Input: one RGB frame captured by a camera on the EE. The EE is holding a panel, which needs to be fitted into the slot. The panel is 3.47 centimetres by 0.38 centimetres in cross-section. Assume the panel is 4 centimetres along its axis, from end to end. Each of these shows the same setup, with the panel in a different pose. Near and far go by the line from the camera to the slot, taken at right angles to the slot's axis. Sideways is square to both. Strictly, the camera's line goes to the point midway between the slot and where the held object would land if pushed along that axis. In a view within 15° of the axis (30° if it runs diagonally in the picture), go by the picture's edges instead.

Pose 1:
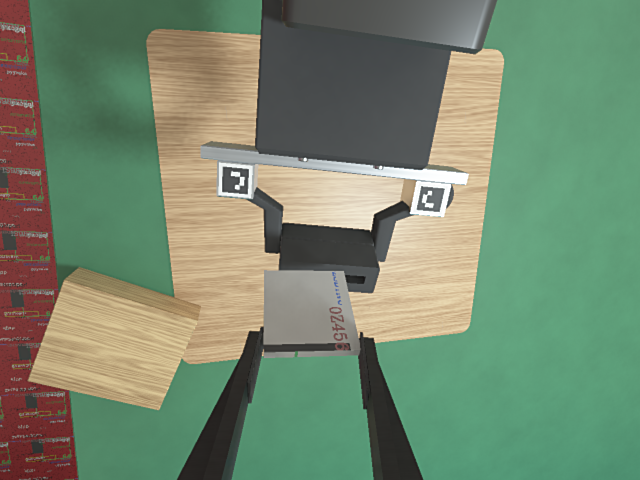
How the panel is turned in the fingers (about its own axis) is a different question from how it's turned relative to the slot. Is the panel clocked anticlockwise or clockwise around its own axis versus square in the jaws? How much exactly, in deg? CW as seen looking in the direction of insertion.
clockwise, 4°
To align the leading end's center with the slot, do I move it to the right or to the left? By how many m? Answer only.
right, 0.0108 m
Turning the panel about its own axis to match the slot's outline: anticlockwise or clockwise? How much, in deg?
0°
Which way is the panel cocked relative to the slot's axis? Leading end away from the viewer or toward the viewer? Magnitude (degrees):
toward, 4°
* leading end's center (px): (304, 273)
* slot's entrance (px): (328, 277)
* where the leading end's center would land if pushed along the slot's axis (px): (304, 258)

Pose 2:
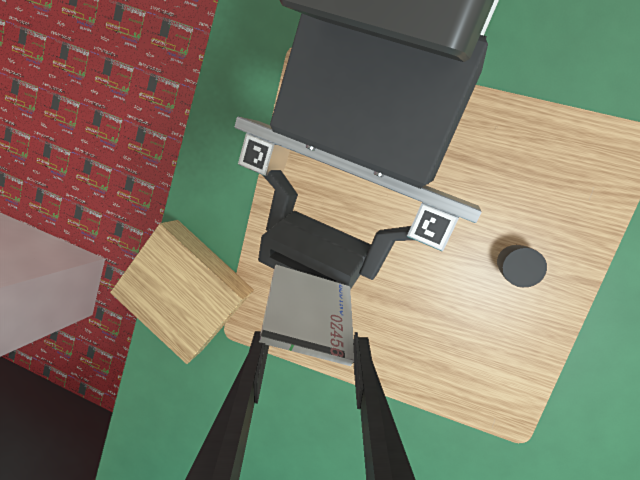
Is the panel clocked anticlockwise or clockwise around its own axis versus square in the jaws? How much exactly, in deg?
clockwise, 17°
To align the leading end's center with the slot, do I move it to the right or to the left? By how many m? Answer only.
left, 0.0067 m
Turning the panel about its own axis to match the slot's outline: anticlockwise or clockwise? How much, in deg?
anticlockwise, 8°
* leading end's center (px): (312, 278)
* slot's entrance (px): (301, 268)
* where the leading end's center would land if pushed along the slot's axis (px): (321, 268)

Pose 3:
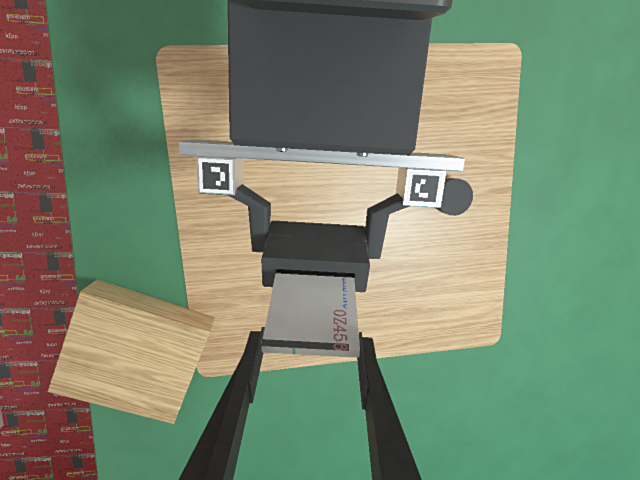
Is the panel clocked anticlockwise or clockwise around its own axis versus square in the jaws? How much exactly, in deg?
0°
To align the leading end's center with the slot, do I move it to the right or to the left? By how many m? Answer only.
0.0000 m
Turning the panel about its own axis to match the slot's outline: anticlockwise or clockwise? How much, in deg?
0°
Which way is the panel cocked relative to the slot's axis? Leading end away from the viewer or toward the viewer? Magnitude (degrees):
0°
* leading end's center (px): (314, 278)
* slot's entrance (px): (315, 275)
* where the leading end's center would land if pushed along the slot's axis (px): (315, 275)

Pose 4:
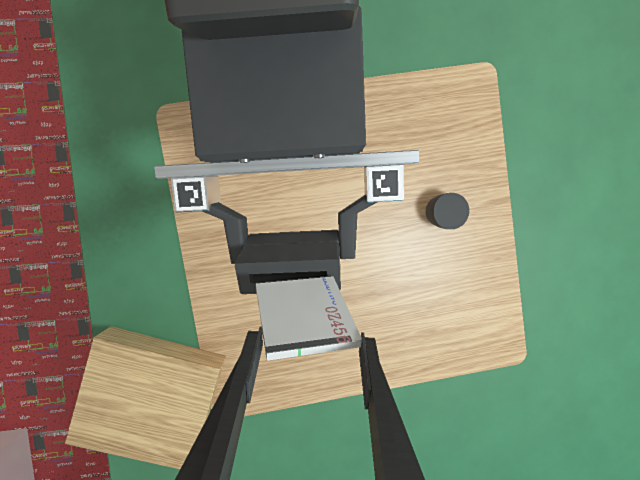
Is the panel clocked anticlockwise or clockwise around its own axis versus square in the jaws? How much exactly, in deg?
clockwise, 1°
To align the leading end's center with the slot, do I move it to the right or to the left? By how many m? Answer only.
left, 0.0036 m
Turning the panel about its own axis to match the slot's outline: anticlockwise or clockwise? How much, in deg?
anticlockwise, 7°
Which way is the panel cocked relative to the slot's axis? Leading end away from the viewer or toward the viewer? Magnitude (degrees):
toward, 1°
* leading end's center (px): (295, 283)
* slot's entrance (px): (288, 277)
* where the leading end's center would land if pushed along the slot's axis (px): (296, 276)

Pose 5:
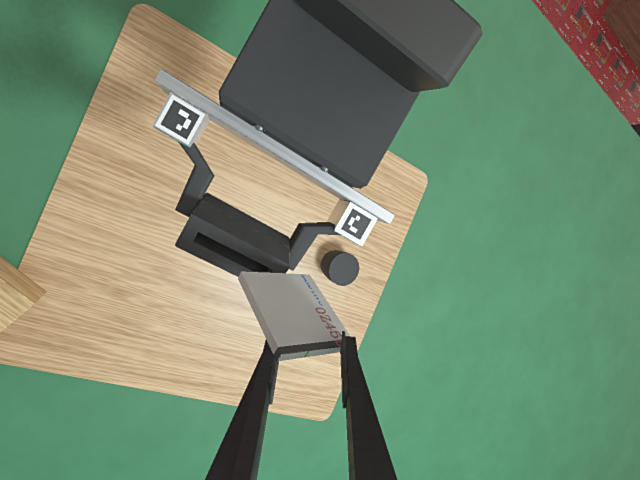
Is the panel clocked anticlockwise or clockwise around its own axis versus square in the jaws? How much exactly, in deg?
clockwise, 28°
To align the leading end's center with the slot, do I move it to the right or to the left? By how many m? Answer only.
left, 0.0189 m
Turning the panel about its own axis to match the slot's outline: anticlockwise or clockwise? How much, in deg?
clockwise, 7°
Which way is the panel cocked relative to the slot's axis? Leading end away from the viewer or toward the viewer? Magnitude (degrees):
toward, 14°
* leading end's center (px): (275, 276)
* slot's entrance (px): (234, 256)
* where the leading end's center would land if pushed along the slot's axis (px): (276, 266)

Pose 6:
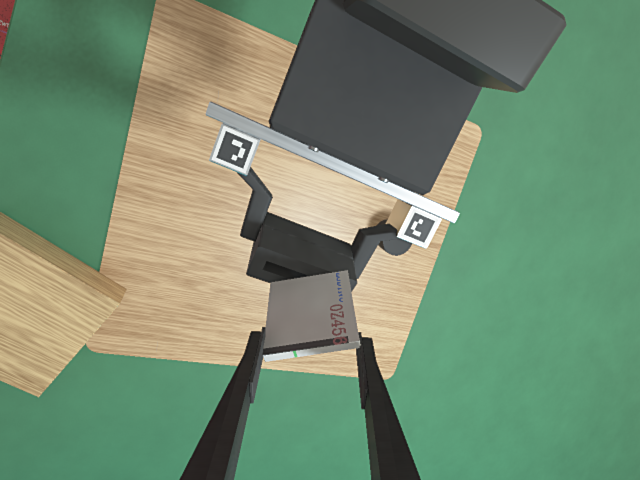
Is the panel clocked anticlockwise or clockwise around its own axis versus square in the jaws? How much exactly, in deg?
anticlockwise, 13°
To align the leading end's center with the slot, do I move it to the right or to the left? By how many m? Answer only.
left, 0.0032 m
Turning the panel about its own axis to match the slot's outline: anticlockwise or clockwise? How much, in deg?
clockwise, 35°
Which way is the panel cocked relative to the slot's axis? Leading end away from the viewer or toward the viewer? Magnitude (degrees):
toward, 1°
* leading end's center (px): (309, 279)
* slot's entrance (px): (302, 278)
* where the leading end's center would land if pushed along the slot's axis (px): (309, 277)

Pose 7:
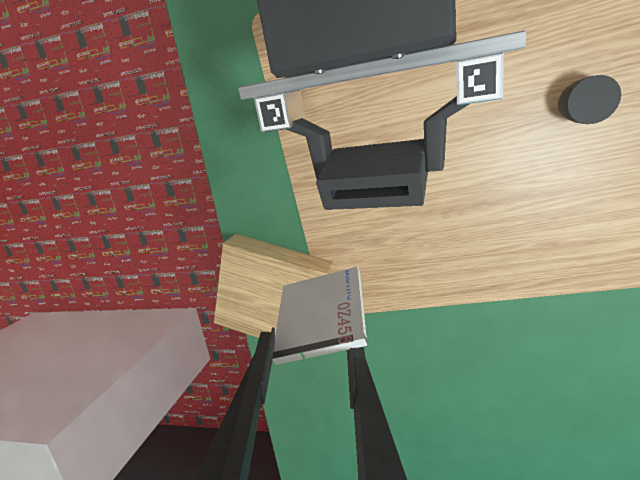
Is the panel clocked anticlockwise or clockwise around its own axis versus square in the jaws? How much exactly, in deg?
anticlockwise, 23°
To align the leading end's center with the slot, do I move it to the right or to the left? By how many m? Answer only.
right, 0.0069 m
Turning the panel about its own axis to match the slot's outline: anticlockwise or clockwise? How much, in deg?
clockwise, 6°
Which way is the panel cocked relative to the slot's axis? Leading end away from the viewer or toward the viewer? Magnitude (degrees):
away, 12°
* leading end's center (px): (321, 279)
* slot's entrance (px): (368, 193)
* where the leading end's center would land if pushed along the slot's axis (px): (339, 229)

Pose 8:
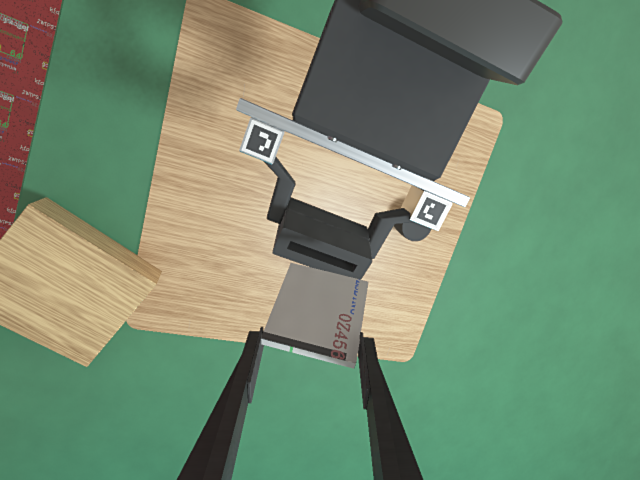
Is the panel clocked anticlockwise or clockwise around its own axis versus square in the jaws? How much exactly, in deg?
clockwise, 5°
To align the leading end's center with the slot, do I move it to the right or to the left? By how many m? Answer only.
left, 0.0031 m
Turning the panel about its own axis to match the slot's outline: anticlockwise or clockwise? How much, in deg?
clockwise, 15°
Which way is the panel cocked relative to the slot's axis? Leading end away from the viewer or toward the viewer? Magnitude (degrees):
toward, 6°
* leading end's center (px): (328, 274)
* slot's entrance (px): (322, 257)
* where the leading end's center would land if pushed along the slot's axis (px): (329, 245)
